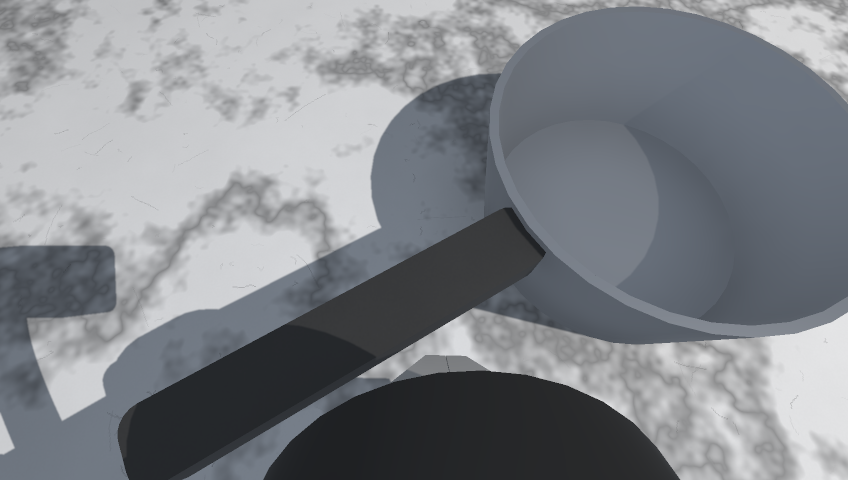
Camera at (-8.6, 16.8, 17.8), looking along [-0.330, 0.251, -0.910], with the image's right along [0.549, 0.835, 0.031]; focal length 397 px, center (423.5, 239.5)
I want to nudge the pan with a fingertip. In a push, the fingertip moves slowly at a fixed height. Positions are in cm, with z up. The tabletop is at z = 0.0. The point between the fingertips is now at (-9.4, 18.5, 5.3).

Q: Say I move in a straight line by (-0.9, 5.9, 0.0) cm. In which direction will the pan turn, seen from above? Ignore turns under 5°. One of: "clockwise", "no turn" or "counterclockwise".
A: no turn
